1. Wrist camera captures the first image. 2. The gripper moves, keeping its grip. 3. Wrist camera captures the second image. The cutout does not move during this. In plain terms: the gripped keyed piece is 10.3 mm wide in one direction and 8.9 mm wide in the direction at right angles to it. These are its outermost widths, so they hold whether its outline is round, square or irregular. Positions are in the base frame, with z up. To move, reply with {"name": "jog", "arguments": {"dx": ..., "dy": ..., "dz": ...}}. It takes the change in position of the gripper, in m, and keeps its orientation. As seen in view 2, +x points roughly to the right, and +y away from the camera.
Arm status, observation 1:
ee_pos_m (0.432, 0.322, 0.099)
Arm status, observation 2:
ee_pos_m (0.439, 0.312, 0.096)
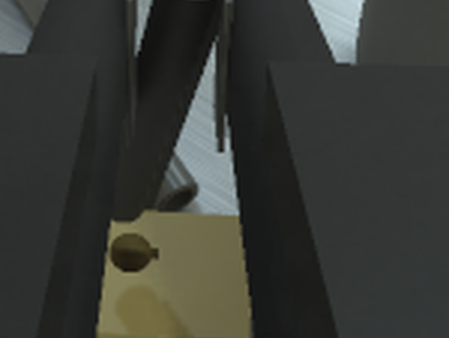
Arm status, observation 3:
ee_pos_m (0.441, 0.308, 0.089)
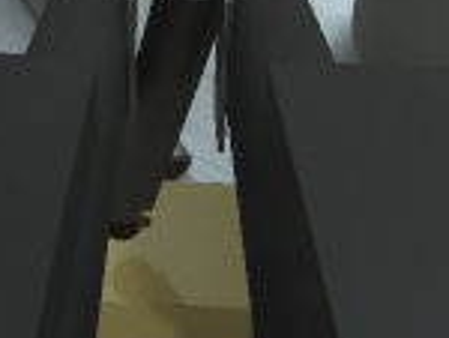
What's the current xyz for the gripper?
(0.441, 0.308, 0.089)

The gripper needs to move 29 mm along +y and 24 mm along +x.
{"name": "jog", "arguments": {"dx": 0.024, "dy": 0.029, "dz": 0.000}}
